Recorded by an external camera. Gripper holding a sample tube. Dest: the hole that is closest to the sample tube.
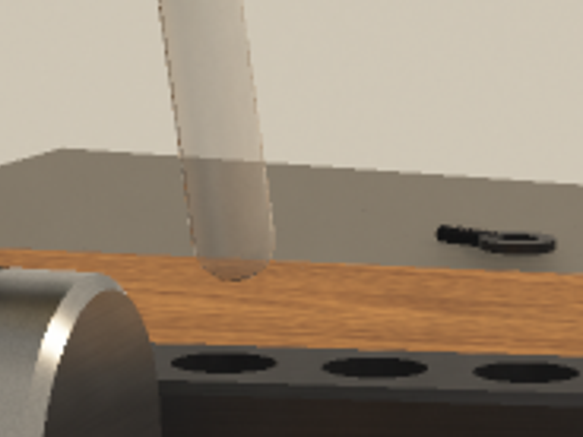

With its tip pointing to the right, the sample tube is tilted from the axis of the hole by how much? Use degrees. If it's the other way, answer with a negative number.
8
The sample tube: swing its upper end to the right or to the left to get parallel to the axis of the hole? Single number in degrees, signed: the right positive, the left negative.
8
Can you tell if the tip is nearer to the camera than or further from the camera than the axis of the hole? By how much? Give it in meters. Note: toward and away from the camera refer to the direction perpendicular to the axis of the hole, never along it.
Can't tell exactly from this view: probably between 0.0110 m nearer and 0.0000 m. I'd look again from closer, or from another side.
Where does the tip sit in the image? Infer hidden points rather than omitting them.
[239, 279]
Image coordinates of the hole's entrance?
[224, 362]
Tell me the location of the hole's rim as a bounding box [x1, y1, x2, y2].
[170, 352, 277, 373]
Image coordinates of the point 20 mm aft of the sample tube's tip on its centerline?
[220, 146]
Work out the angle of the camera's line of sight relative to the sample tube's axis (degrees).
78
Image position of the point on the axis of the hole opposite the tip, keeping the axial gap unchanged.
[223, 274]
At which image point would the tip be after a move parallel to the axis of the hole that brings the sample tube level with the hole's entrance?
[239, 368]
